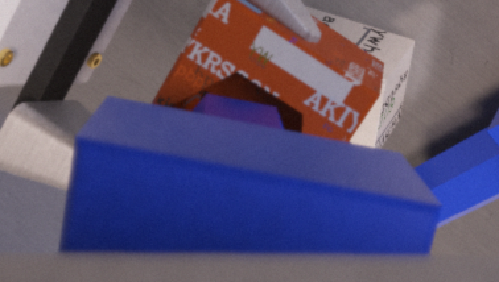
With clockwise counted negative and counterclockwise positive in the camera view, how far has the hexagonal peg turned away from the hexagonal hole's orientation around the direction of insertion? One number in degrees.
+20°
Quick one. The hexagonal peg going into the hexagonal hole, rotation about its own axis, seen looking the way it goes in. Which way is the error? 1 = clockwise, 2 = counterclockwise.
2
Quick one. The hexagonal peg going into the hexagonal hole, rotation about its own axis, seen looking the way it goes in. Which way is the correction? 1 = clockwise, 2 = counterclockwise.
1
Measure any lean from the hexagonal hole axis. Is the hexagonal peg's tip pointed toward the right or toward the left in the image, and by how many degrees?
Toward the left, 10°
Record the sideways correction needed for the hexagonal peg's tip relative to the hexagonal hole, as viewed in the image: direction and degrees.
Right, 10°
